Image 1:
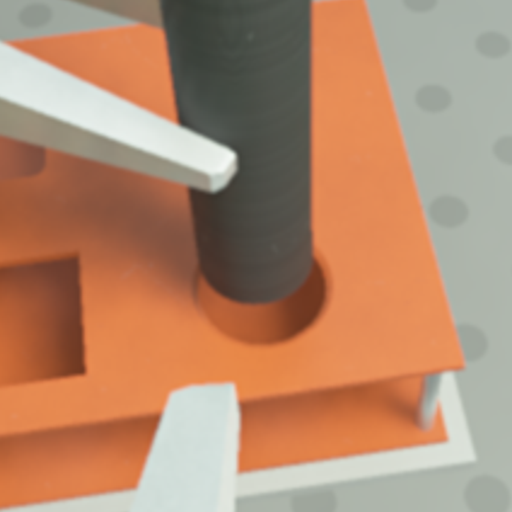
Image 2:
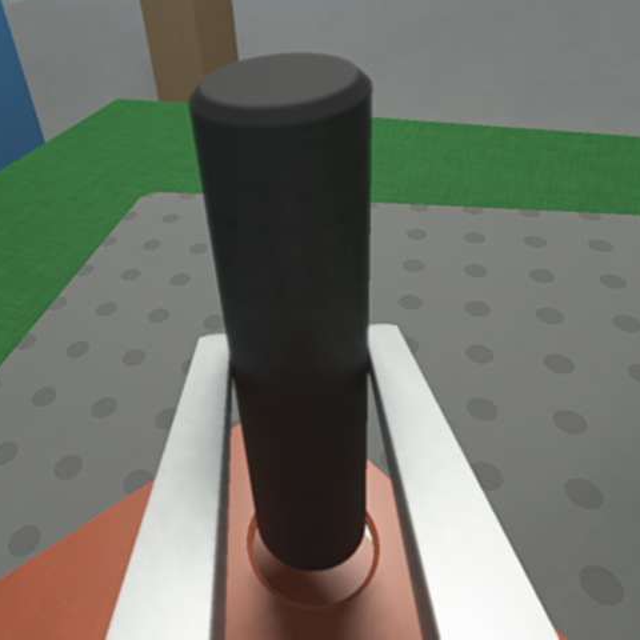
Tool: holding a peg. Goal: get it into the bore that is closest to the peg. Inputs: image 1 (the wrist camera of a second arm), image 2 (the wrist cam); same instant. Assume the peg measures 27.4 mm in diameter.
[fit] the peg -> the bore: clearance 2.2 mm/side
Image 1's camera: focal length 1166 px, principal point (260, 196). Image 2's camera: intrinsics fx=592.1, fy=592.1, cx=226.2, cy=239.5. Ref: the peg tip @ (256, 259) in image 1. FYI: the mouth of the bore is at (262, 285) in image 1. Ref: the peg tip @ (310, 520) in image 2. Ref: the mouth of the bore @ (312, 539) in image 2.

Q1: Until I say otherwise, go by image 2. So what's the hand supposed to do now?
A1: It's lined up and straight, so guide it straight in.
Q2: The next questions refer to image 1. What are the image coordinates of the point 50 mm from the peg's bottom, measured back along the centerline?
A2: (245, 126)
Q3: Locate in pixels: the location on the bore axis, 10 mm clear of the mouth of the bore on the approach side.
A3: (260, 263)
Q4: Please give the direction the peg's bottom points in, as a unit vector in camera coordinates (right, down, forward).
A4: [0.04, 0.58, 0.81]
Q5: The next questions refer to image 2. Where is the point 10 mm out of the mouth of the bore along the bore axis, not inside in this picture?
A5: (310, 518)
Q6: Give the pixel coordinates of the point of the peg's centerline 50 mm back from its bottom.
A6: (300, 383)
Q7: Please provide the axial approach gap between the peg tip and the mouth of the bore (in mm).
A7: 10.8 mm
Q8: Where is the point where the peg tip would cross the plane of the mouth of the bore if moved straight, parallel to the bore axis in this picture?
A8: (312, 544)
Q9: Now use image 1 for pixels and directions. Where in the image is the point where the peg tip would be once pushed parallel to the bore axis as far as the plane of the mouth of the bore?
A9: (257, 283)
